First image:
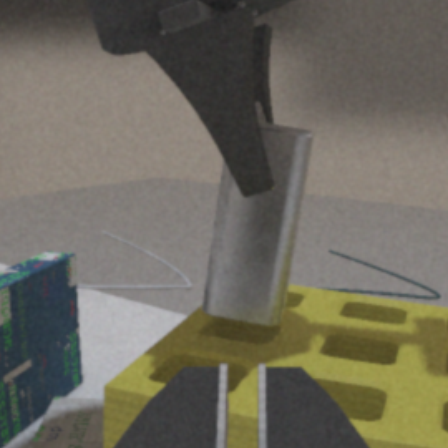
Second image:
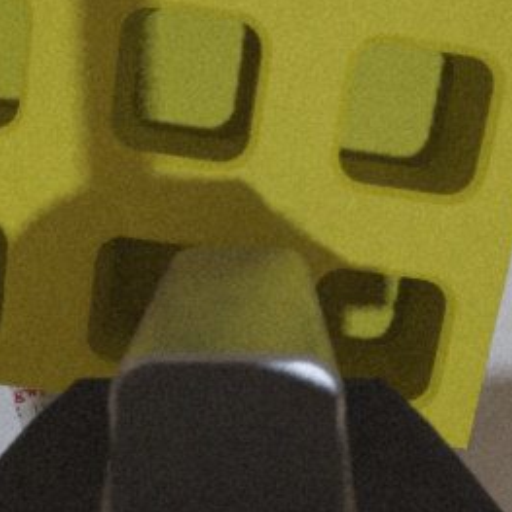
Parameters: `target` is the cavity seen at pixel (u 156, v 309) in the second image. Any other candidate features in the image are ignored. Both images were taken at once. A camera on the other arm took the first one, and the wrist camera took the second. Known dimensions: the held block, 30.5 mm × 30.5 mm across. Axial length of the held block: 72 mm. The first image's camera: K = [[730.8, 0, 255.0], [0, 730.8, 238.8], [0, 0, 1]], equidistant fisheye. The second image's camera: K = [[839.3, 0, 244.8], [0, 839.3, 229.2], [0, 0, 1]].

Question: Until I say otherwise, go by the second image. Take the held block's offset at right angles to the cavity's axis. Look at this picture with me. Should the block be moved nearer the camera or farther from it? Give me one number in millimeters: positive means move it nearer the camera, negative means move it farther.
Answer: -7 mm

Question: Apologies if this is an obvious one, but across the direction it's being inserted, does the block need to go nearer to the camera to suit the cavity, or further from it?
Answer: further

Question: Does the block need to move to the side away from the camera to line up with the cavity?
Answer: Yes

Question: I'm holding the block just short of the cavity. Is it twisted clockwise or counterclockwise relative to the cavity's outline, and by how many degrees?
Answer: Counterclockwise, 8 degrees.

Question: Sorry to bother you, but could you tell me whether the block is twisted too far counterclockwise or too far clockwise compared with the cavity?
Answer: Counterclockwise

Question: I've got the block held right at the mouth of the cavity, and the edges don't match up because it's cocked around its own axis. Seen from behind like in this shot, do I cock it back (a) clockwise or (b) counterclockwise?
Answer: a

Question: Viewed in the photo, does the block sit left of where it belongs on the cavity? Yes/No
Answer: No

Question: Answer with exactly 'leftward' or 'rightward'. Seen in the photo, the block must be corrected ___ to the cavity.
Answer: leftward

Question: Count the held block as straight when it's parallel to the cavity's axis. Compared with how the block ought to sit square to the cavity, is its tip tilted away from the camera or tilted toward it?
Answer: Away from the camera

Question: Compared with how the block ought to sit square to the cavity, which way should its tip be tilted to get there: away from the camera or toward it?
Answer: Toward it

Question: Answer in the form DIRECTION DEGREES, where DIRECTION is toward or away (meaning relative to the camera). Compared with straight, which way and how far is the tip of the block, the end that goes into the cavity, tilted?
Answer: away 4
